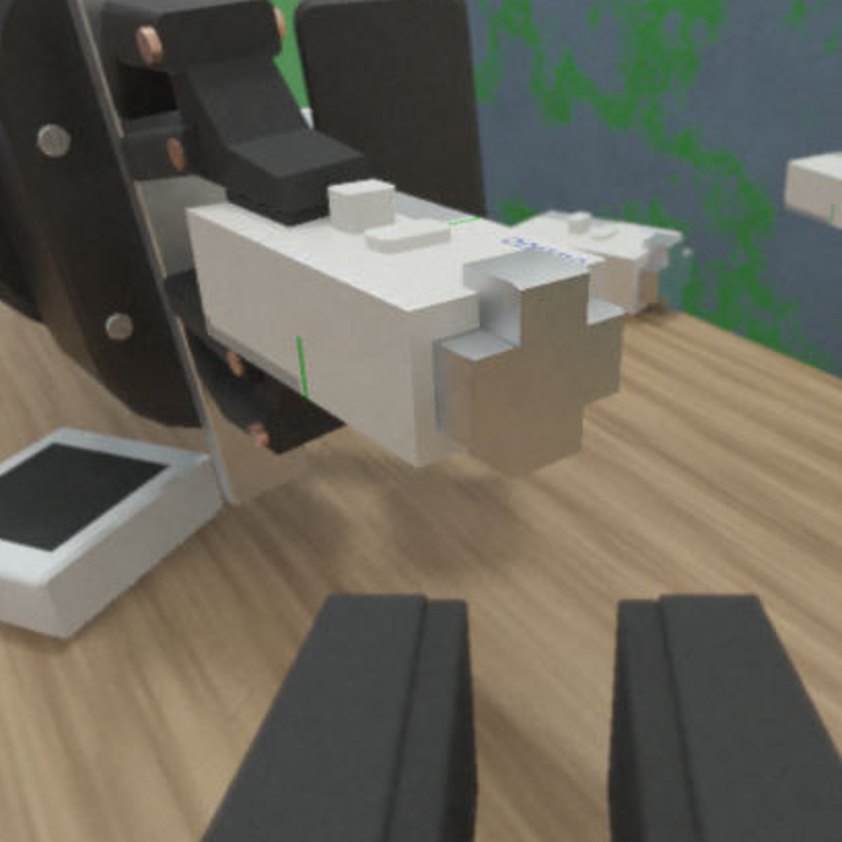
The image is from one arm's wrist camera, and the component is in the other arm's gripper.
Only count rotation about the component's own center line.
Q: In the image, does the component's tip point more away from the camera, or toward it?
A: toward
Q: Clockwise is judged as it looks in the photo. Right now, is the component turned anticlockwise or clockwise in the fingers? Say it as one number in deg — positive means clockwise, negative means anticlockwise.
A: 6
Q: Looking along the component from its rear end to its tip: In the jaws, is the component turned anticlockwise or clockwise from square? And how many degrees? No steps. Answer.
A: anticlockwise, 6 degrees
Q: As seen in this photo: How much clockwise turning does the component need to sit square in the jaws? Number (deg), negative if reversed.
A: -6
